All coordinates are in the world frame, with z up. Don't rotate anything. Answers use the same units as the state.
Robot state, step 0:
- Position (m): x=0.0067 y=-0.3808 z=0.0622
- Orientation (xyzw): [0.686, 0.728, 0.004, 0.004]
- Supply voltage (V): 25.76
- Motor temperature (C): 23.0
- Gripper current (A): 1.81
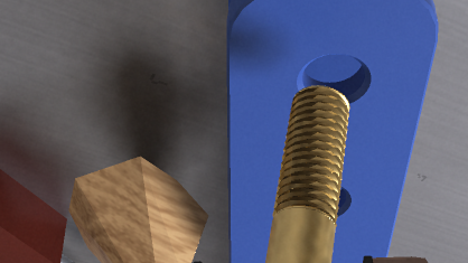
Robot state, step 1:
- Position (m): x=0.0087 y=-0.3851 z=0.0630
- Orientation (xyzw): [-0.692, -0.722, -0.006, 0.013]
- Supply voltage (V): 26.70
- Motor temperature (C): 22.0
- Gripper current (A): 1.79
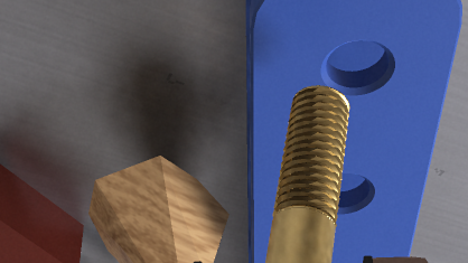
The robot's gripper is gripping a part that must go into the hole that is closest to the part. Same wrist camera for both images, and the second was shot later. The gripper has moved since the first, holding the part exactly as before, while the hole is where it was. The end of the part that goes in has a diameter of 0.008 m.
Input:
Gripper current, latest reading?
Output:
1.79 A
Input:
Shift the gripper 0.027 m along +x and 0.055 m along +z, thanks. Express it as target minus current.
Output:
x=0.0270 y=0.0000 z=0.0550
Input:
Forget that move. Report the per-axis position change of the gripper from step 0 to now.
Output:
x=0.0020 y=-0.0043 z=0.0008
